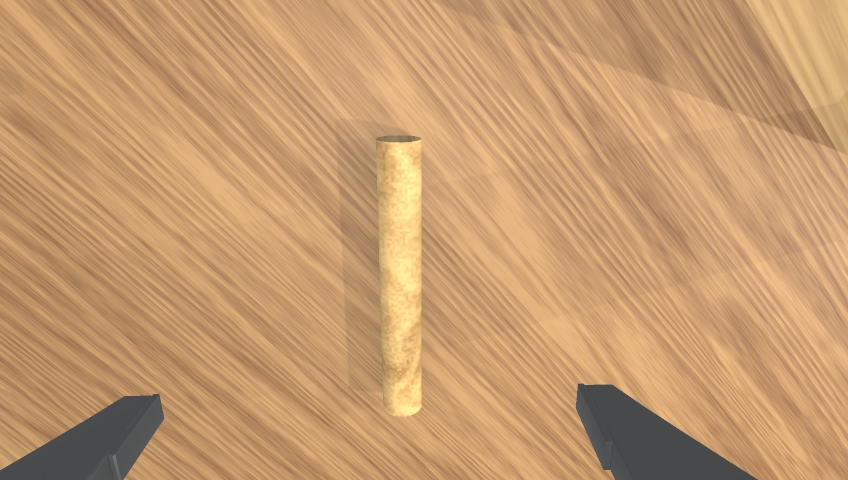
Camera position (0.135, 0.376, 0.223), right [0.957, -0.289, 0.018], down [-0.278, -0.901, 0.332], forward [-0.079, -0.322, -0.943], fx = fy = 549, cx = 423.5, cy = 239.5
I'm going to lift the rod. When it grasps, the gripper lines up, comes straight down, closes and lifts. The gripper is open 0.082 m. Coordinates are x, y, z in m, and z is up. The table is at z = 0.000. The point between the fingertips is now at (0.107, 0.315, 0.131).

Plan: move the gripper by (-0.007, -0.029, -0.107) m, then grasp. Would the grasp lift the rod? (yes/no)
no

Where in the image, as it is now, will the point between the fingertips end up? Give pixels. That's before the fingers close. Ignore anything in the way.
(395, 300)

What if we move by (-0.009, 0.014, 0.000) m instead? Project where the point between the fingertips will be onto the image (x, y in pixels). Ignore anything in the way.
(301, 352)

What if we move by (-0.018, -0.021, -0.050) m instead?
(349, 371)

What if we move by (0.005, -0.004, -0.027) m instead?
(400, 342)

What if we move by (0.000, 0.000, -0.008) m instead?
(373, 378)

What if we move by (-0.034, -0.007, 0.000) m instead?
(223, 468)

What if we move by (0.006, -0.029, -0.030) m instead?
(434, 413)
